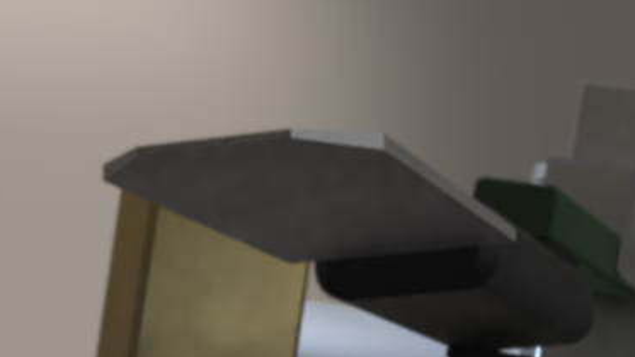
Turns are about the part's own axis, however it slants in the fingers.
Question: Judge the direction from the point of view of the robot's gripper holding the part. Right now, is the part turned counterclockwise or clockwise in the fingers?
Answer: Clockwise
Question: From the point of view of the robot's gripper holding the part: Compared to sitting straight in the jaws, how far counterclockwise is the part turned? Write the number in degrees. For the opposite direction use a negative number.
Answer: -13.7
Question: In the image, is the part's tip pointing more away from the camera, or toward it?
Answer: Toward
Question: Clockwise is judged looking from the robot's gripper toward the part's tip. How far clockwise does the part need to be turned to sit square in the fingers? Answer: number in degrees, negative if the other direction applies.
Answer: -13.7
